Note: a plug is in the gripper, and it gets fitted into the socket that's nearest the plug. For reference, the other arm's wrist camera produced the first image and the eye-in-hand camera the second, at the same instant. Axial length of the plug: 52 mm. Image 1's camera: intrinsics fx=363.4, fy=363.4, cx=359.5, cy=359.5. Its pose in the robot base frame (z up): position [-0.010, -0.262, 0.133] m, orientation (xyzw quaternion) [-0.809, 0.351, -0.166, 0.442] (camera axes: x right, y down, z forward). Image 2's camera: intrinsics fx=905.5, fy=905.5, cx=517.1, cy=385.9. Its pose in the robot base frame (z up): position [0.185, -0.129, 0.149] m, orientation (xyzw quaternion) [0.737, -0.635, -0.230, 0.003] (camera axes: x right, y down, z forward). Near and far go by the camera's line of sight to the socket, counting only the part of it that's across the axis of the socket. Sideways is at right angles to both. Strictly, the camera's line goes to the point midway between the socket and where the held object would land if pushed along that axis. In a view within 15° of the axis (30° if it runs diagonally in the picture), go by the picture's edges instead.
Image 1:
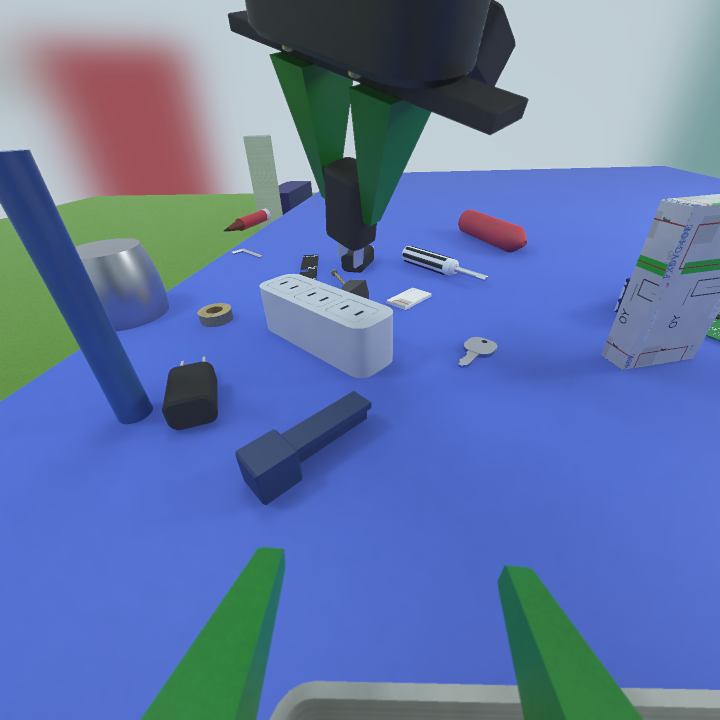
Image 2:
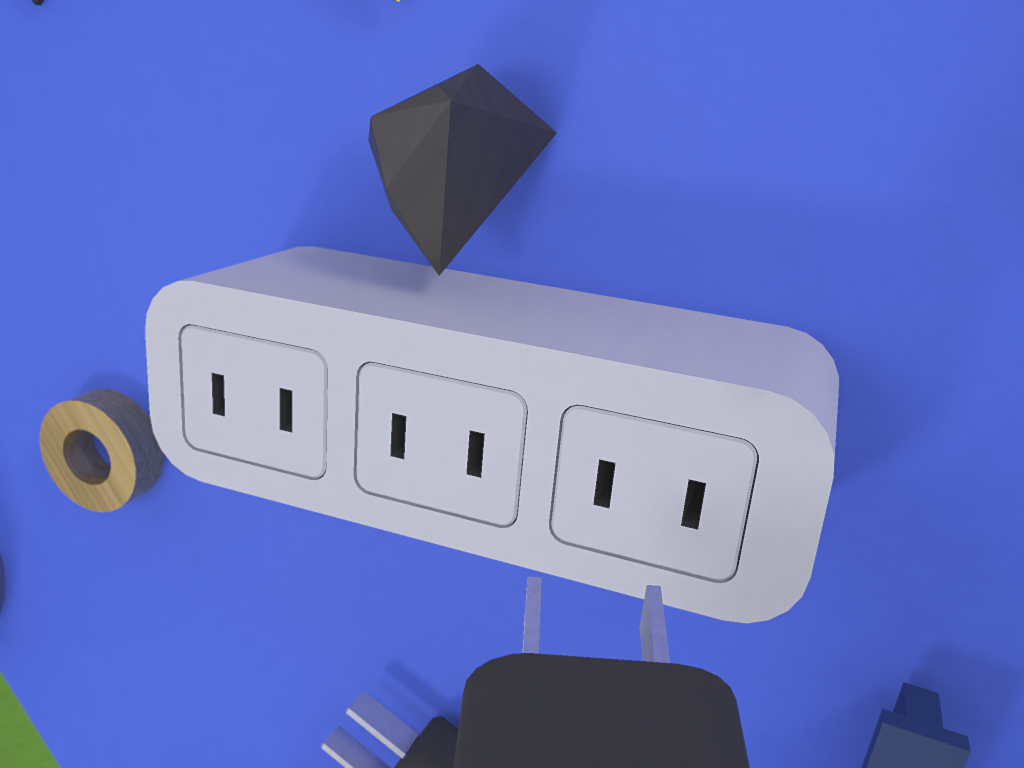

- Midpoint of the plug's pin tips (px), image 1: (350, 260)
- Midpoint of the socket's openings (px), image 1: (351, 310)
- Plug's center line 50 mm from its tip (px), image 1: (352, 172)
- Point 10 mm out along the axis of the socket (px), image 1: (350, 295)
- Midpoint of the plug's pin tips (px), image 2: (591, 600)
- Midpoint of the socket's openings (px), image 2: (648, 494)
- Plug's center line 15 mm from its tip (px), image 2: (594, 713)
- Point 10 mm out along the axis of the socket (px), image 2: (632, 525)
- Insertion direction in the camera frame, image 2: [0.34, -0.30, 0.89]
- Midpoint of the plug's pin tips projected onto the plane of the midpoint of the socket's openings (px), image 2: (649, 487)
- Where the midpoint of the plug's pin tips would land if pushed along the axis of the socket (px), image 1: (353, 309)

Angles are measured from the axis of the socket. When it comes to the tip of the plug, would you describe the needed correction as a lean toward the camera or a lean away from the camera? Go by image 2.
Away

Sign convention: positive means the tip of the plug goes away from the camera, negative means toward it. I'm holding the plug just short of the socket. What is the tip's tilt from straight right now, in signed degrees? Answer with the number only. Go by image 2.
-6

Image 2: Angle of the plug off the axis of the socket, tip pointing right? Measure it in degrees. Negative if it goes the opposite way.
-20

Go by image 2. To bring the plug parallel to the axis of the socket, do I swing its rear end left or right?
Left

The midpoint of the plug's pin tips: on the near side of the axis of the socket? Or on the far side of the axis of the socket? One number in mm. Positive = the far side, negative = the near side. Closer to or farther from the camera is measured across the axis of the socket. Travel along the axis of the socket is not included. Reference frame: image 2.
-1.1

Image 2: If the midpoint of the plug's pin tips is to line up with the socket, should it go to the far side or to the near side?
Far side
